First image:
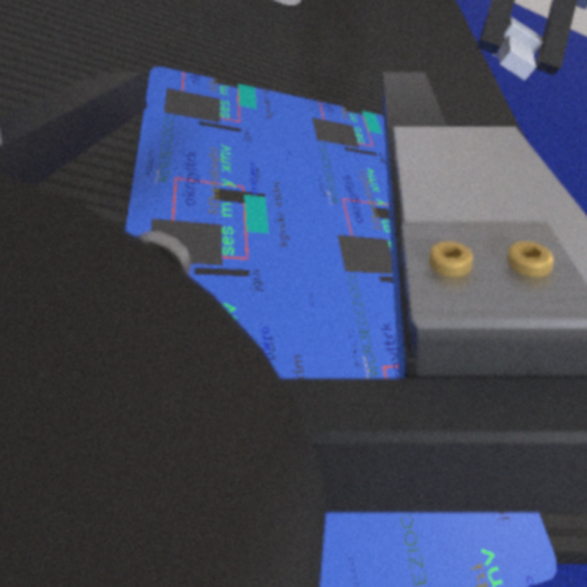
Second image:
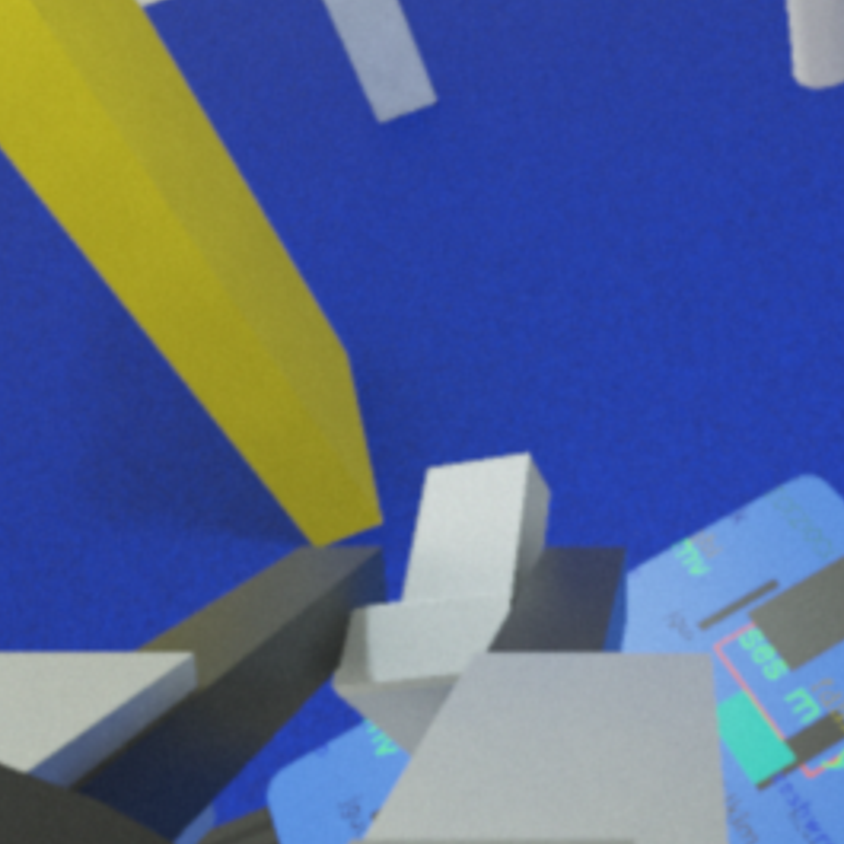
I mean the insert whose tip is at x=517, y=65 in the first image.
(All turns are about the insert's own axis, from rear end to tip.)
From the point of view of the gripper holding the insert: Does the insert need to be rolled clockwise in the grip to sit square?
Yes
